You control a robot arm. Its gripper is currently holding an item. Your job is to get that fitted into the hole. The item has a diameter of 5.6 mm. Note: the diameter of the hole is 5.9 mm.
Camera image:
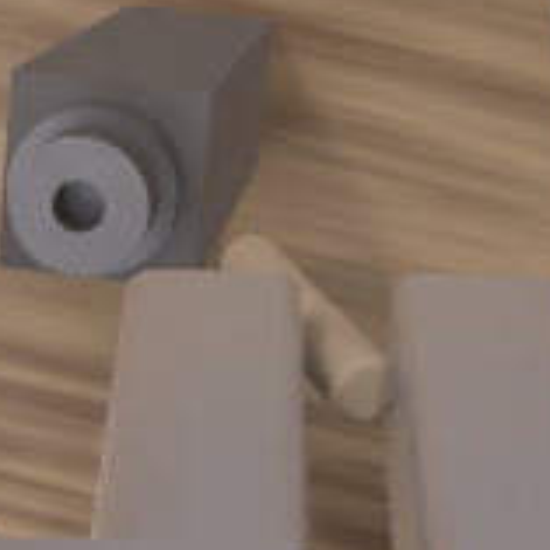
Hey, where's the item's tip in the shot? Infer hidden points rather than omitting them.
(248, 261)
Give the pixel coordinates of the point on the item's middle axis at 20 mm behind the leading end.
(311, 330)
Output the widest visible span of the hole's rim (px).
54
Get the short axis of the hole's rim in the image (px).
52
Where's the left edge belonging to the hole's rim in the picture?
(52, 205)
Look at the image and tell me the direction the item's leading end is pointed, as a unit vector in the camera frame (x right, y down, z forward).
[-0.24, -0.24, 0.94]
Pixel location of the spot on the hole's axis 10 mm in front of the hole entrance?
(61, 224)
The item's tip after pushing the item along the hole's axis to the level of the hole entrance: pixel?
(274, 198)
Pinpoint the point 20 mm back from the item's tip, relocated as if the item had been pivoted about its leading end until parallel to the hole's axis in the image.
(225, 314)
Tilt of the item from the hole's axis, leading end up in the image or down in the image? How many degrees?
4° up
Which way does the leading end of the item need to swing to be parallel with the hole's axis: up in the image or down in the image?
down
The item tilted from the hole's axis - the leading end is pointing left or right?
left
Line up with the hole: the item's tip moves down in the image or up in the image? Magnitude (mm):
1 mm down
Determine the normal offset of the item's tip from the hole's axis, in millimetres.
22
